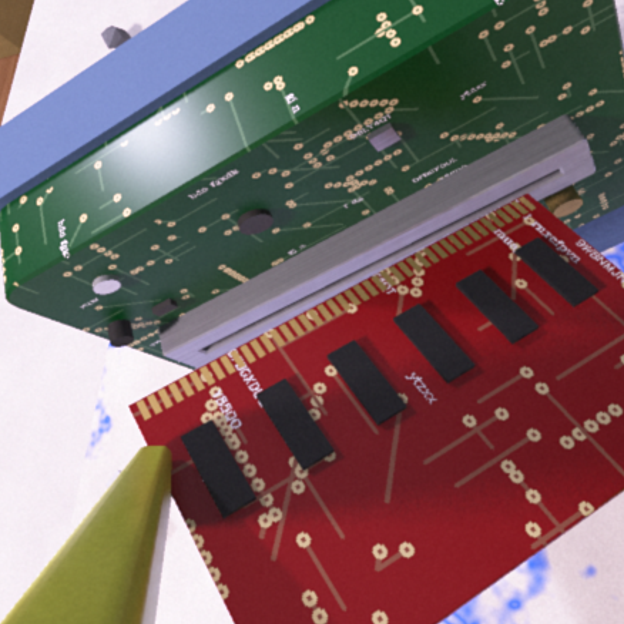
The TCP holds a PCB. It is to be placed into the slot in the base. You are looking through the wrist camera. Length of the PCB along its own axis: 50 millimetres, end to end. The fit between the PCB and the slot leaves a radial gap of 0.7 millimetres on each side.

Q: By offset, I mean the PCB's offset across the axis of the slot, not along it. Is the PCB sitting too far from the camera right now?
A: No

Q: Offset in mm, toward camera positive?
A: 24.8 mm

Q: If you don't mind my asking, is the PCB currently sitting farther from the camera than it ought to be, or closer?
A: closer

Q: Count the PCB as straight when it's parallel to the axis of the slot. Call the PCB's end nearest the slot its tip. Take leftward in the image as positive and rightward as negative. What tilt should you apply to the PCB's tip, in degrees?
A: -17°

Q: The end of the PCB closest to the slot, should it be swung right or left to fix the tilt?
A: It should be swung right.

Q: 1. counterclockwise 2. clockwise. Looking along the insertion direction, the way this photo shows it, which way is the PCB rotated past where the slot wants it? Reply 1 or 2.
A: 2

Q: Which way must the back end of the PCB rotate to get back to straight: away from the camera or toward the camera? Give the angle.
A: Away from the camera, 5°

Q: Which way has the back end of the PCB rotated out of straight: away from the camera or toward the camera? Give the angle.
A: Toward the camera, 5°

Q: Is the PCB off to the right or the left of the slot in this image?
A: The left

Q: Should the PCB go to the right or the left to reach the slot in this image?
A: The right

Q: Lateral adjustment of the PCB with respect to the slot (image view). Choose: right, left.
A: Right
